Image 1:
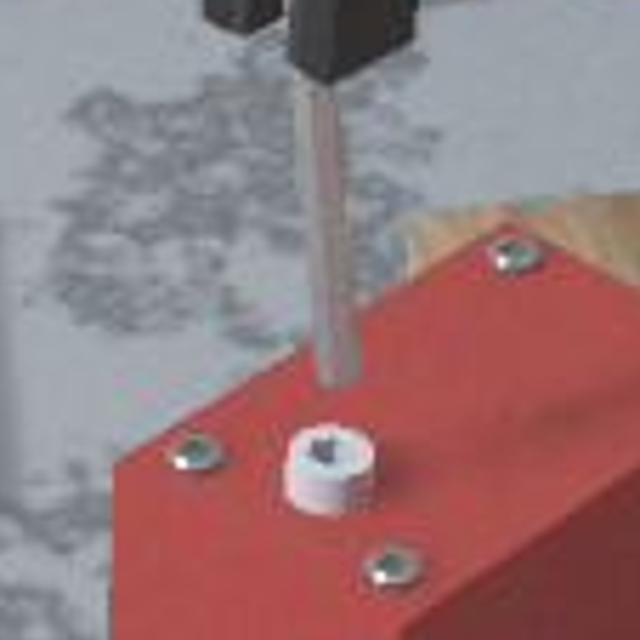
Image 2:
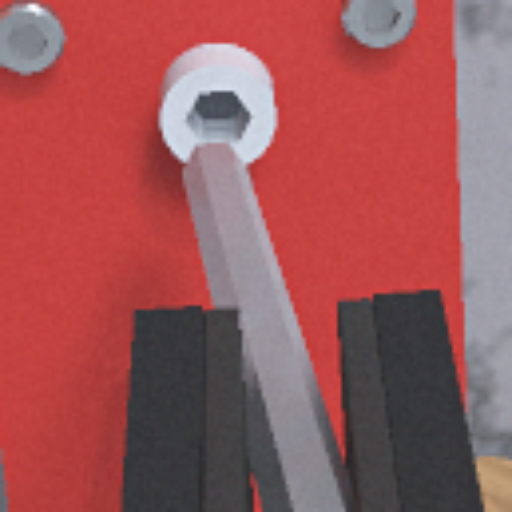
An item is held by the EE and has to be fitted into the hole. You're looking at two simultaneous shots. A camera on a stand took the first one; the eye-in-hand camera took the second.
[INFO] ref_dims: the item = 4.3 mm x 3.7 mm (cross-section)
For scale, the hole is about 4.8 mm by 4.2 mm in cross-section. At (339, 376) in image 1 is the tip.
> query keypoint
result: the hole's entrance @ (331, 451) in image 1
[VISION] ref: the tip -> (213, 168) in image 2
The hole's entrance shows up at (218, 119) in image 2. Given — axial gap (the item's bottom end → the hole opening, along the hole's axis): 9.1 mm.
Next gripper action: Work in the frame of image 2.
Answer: Swing the item's tail end 4.0° to the left and 5.7° away from the viewer, pivoting on its tip. Shift the item 0.5 mm to the right. Then push it straight in.
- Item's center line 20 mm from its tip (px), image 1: (323, 200)
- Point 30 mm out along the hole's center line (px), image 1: (347, 185)
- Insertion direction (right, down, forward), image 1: [-0.08, 0.80, 0.59]
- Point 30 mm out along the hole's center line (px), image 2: (230, 313)
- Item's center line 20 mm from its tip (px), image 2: (242, 271)
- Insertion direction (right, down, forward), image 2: [-0.07, -0.37, 0.93]
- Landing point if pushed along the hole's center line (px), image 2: (211, 117)
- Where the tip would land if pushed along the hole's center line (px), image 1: (334, 454)
